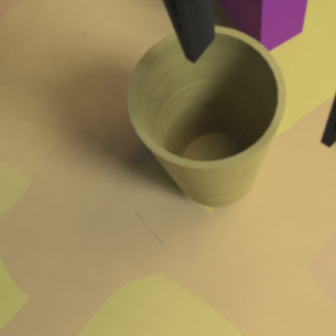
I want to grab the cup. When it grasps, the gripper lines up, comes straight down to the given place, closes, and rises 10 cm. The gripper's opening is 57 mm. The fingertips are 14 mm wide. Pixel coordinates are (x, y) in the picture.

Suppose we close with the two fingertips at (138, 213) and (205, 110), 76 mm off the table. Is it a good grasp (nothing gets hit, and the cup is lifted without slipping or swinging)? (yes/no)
yes
